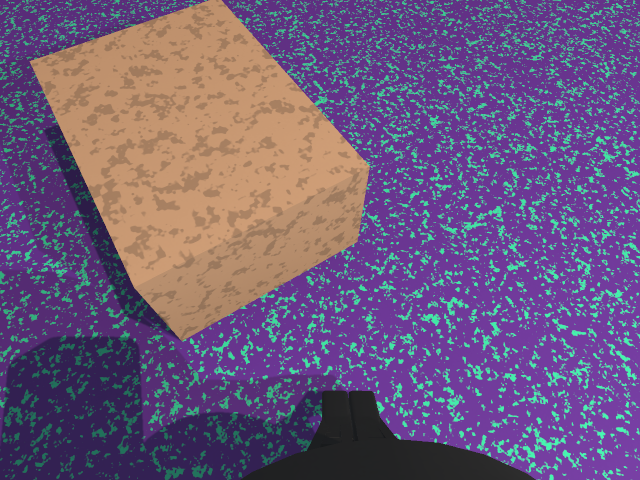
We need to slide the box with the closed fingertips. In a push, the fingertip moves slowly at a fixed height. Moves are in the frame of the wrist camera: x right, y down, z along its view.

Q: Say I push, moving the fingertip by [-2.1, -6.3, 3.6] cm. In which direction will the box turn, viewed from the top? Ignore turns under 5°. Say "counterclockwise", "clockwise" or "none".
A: counterclockwise

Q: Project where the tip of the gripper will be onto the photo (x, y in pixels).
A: [290, 215]

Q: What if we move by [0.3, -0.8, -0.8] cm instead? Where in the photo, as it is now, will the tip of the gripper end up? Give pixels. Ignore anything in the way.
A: [358, 386]

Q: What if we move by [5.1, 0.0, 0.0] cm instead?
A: [506, 403]

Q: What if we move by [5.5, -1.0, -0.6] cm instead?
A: [525, 378]
